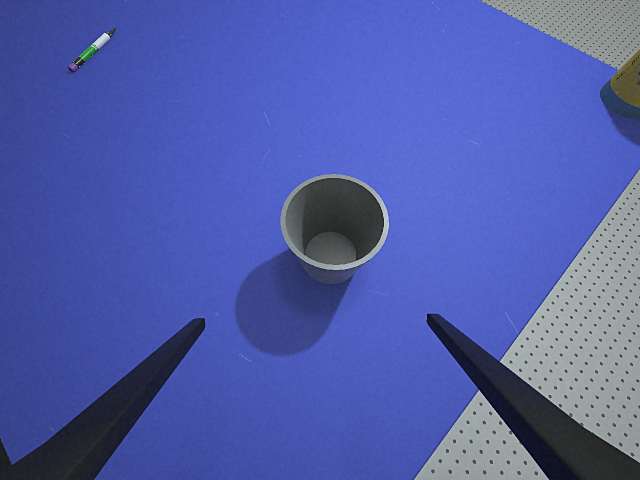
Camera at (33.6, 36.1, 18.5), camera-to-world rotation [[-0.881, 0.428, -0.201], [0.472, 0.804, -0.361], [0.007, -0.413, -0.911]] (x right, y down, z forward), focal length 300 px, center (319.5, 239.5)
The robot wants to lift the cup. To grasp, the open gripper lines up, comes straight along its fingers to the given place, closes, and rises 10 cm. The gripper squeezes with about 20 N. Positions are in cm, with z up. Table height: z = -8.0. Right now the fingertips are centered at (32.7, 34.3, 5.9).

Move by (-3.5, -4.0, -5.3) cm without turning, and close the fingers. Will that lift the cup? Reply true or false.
false
